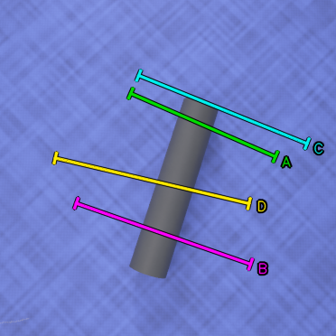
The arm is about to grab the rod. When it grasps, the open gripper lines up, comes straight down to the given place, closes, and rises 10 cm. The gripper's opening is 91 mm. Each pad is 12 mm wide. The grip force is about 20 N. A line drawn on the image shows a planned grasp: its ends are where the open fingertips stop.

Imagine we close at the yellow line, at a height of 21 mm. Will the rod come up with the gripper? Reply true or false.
false
